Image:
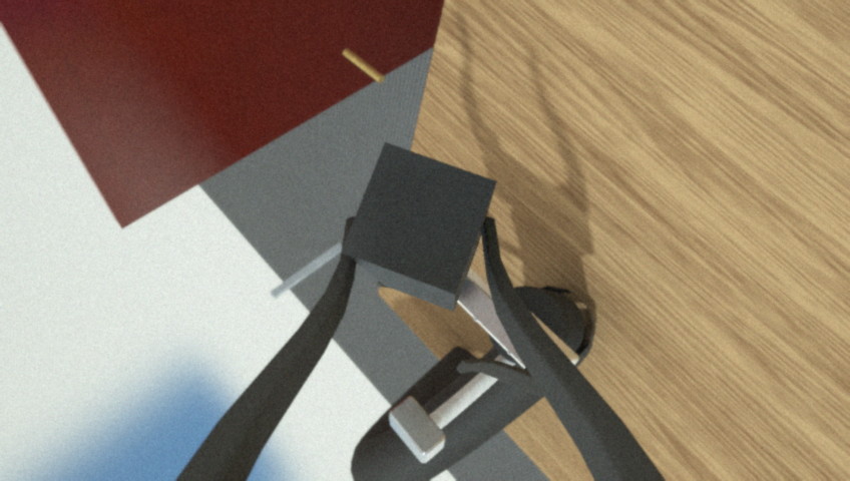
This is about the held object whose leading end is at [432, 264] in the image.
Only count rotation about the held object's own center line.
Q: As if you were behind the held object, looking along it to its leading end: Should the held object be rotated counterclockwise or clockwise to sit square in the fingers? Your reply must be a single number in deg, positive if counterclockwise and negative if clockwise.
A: 20.7
